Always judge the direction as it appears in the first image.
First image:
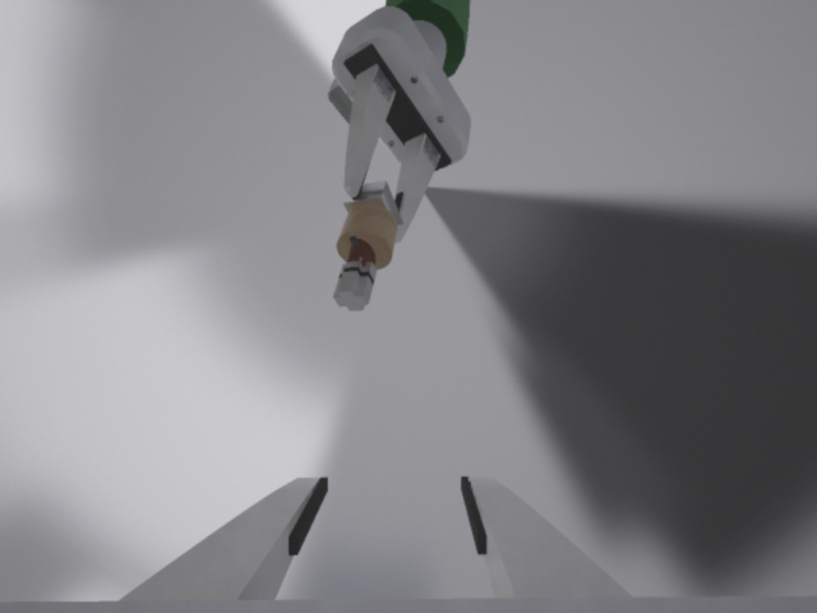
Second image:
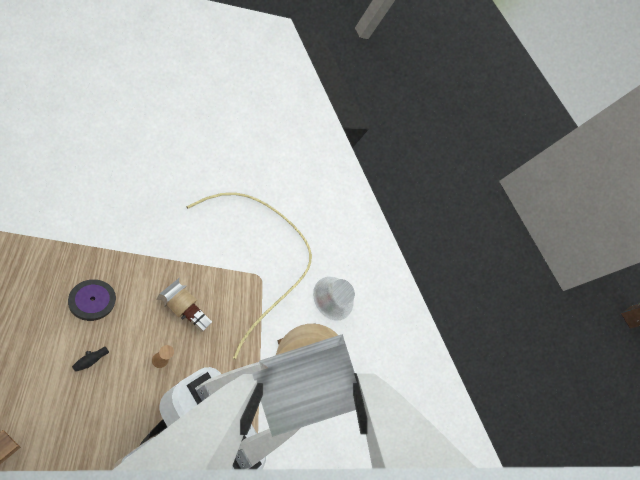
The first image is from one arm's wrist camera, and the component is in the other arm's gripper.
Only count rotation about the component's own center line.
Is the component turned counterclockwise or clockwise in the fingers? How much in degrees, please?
clockwise, 18°

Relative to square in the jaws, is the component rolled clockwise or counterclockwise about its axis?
clockwise
